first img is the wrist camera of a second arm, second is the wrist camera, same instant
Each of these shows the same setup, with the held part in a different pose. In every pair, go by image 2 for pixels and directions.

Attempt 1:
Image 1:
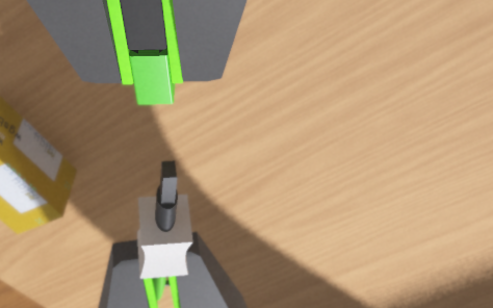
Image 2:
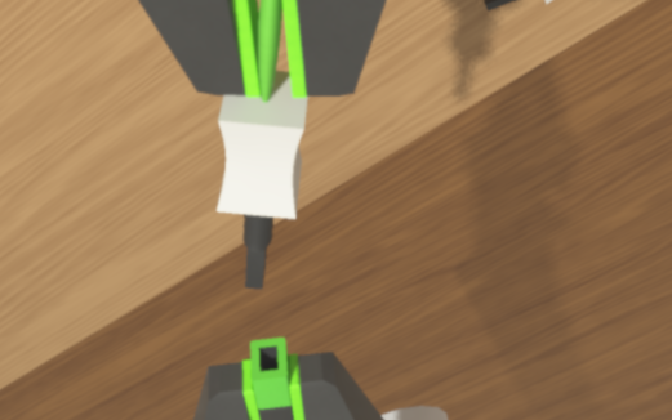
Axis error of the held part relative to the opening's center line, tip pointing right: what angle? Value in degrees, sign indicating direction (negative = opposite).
-9
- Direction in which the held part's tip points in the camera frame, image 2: [-0.11, 0.79, 0.60]

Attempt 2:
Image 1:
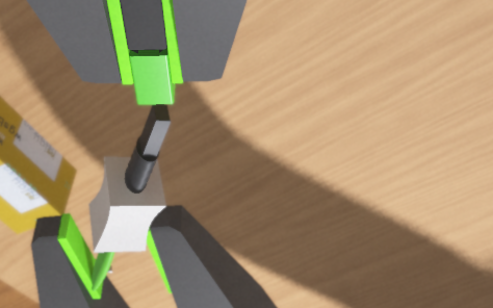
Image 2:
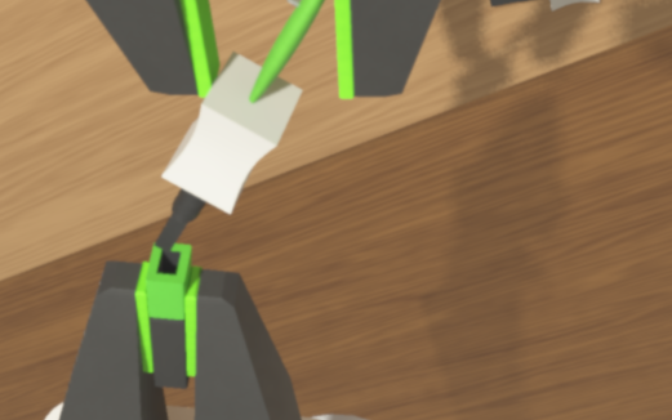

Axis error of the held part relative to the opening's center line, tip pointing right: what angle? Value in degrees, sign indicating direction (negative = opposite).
-19

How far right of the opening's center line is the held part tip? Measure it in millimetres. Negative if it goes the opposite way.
-0.3
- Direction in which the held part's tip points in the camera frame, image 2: [-0.45, 0.64, 0.63]

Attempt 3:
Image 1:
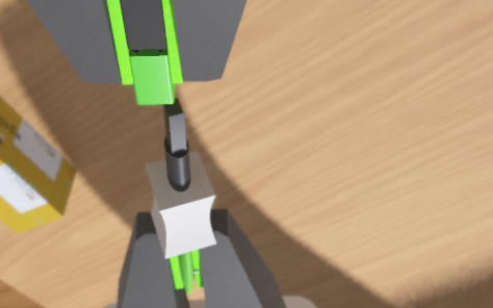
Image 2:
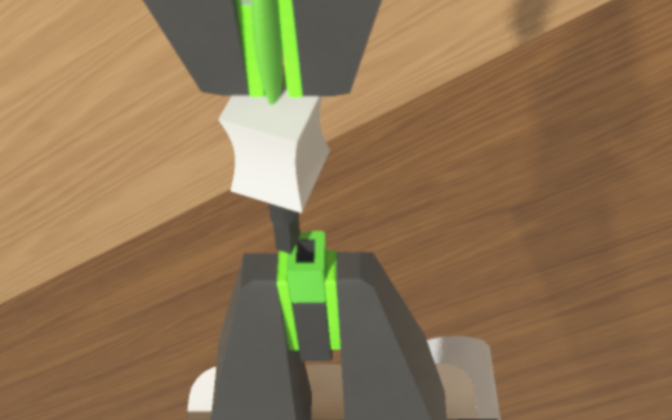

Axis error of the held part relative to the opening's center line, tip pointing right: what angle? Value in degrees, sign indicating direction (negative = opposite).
-2

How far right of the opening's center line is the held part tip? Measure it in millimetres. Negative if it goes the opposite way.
-3.1
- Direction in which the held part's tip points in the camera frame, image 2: [-0.01, 0.67, 0.74]

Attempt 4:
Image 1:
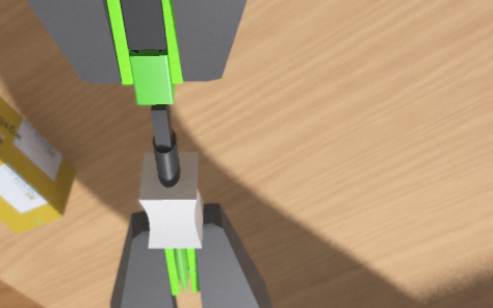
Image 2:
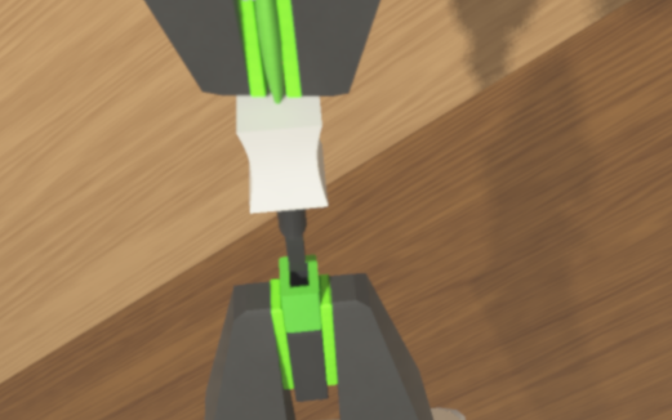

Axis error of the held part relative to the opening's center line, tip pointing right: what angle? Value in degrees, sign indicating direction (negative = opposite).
0
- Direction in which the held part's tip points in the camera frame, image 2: [0.02, 0.73, 0.68]

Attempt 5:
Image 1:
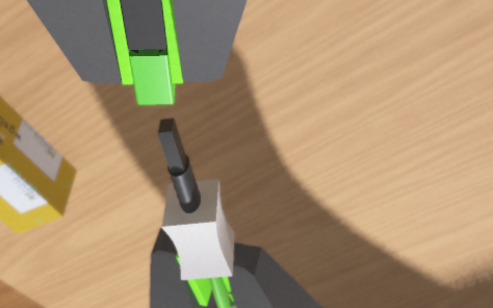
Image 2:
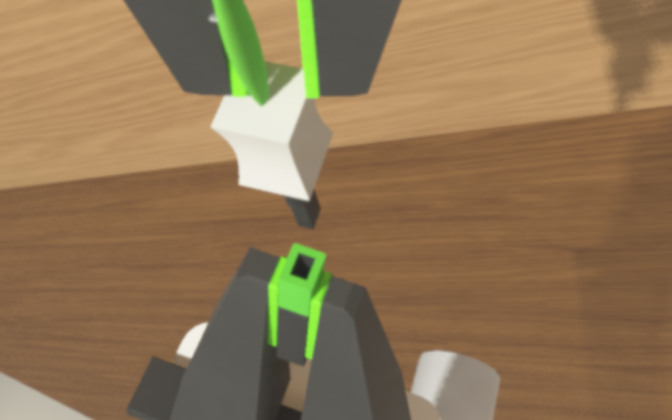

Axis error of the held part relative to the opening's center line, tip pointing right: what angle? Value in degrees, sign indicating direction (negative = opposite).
+11

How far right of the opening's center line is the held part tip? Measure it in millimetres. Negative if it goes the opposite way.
+0.7
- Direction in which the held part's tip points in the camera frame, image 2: [0.12, 0.57, 0.81]

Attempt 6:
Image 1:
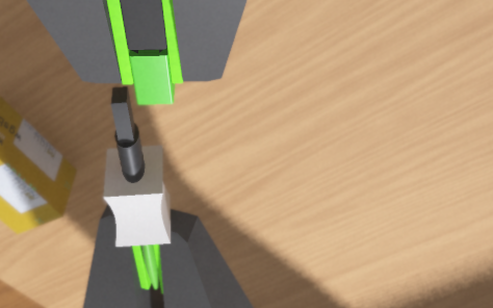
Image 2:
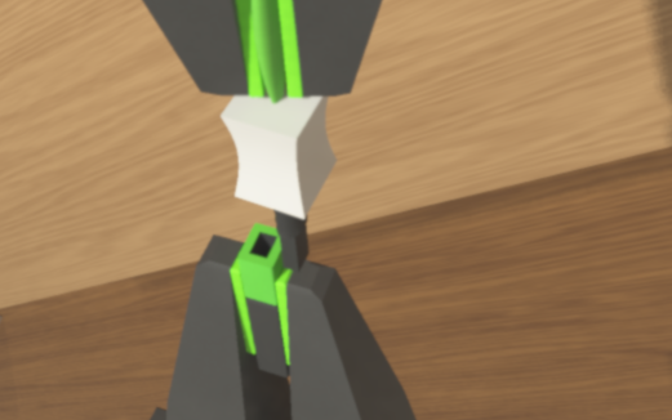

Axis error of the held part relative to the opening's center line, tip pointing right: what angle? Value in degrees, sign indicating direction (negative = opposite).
0

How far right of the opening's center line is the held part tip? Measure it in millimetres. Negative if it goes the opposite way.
+5.8
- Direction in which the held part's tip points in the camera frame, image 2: [0.02, 0.73, 0.68]
